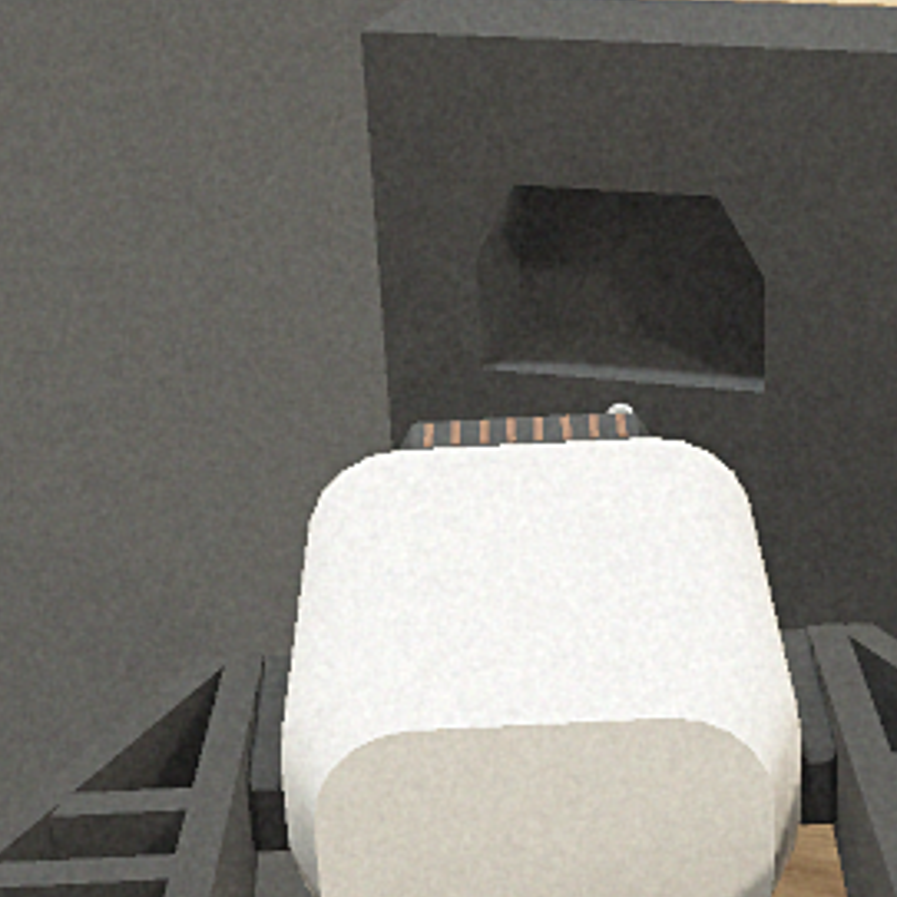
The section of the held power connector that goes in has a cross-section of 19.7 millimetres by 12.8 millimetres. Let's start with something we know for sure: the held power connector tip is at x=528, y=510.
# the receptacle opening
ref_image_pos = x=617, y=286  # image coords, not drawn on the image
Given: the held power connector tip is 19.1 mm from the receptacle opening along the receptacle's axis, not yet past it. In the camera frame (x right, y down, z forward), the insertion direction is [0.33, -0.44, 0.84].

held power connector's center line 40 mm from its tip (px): x=545, y=847
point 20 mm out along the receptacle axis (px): x=521, y=395
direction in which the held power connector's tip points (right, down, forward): [-0.02, -0.45, 0.89]
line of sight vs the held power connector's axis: 25°
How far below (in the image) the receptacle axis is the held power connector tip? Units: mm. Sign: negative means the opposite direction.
+8
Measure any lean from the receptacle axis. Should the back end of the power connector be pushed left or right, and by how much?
Left, 20°
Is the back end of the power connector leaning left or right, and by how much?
Right, 20°
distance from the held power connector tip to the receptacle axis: 8 mm
